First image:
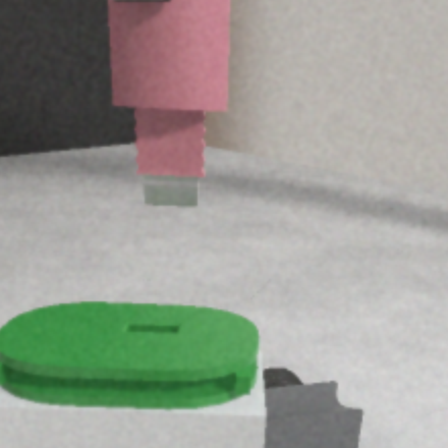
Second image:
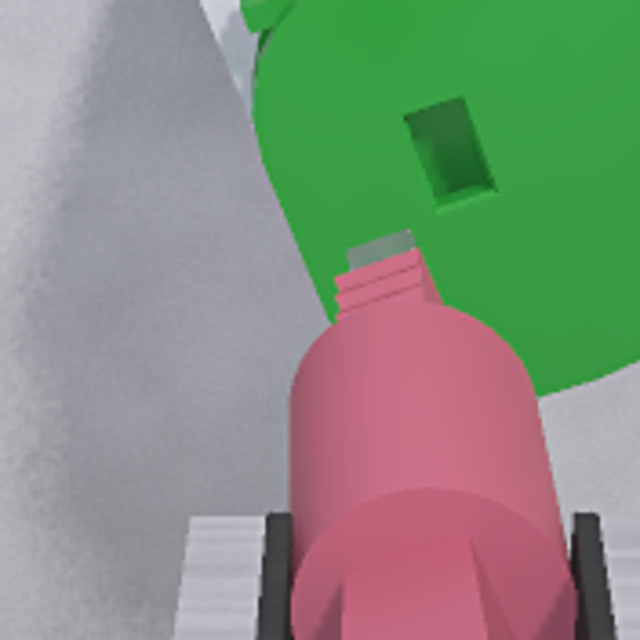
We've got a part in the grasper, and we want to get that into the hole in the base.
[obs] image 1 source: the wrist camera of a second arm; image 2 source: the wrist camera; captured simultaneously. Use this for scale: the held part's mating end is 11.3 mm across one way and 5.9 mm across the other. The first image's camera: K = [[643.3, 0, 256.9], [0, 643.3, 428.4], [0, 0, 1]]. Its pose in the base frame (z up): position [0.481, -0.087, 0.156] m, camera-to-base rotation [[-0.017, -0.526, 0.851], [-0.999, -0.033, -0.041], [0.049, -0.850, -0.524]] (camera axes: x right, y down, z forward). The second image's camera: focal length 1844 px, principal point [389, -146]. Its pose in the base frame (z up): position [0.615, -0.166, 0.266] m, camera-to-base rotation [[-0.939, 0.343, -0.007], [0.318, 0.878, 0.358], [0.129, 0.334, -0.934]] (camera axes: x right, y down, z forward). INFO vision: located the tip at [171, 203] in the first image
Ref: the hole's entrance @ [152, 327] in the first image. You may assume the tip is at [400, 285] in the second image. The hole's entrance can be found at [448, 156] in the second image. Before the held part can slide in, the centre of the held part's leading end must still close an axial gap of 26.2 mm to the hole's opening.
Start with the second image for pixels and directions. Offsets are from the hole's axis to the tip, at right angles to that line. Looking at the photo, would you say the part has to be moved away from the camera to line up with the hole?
Yes
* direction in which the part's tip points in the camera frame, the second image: [-0.06, -0.36, 0.93]
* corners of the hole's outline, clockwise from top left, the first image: [128, 322], [178, 324], [176, 332], [124, 330]
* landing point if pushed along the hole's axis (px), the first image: [173, 320]
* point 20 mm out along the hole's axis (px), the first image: [149, 237]
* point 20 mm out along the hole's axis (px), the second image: [467, 264]
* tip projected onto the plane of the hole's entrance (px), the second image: [384, 139]
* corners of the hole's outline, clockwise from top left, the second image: [403, 119], [459, 101], [493, 192], [438, 209]
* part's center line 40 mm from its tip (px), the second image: [435, 614]
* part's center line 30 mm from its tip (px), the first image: [170, 43]
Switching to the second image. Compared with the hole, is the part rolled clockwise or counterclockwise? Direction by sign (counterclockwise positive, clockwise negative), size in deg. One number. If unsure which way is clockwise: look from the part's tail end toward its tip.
2
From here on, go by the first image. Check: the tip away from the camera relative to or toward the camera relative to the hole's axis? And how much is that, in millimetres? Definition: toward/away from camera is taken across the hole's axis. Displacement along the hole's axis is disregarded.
away, 5.2 mm
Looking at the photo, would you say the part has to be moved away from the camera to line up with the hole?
No
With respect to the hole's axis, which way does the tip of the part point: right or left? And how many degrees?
0°
